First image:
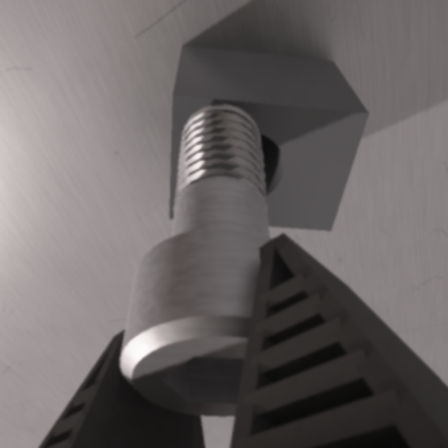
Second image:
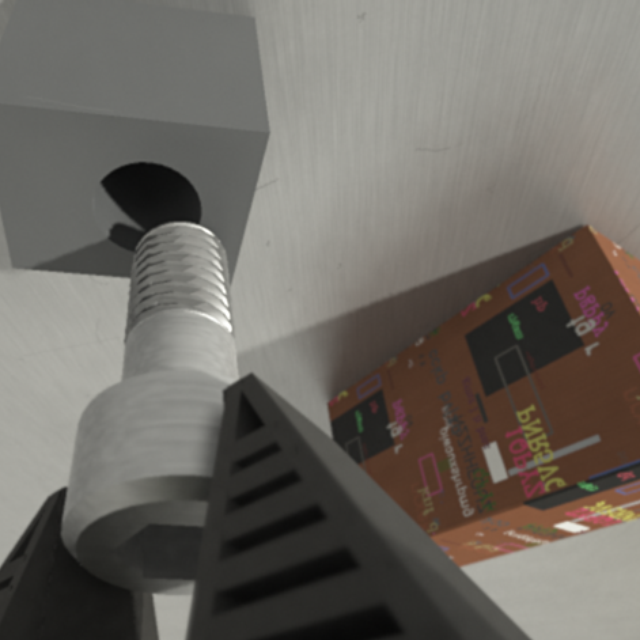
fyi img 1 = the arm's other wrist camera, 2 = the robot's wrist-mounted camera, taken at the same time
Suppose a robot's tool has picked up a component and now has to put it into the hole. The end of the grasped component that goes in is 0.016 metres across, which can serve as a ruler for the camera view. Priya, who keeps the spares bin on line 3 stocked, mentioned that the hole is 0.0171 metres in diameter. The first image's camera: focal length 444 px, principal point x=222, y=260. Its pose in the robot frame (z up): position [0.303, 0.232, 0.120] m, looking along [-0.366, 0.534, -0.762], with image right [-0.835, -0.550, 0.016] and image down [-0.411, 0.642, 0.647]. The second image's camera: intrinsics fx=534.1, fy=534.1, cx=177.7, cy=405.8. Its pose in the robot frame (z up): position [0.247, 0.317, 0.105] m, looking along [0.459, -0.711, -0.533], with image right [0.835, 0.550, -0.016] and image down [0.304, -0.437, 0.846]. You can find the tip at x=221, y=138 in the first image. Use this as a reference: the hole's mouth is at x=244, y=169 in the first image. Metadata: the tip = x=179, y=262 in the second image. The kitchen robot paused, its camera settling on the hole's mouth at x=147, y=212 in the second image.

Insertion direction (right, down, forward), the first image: [-0.02, -0.65, 0.76]
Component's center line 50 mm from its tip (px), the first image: x=220, y=366
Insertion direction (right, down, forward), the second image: [0.02, -0.85, 0.53]
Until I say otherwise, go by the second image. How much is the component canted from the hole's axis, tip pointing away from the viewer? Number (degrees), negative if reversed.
9
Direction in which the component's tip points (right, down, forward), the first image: [0.00, -0.76, 0.66]
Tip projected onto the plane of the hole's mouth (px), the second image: x=179, y=252
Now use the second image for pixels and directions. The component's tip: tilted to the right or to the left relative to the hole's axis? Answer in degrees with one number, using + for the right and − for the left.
0
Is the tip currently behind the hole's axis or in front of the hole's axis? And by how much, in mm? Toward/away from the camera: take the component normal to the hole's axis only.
Behind, 7.8 mm
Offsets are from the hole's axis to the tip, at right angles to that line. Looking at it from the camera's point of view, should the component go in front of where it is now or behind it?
front
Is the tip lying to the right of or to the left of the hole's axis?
Right
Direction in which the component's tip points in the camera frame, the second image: [0.00, -0.76, 0.66]
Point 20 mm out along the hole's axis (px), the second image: x=140, y=307
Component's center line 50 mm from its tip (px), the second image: x=180, y=535
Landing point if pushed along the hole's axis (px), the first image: x=220, y=133
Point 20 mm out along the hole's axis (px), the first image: x=250, y=222
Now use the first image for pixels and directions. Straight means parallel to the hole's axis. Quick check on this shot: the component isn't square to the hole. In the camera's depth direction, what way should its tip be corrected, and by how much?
Away from the camera, 9°
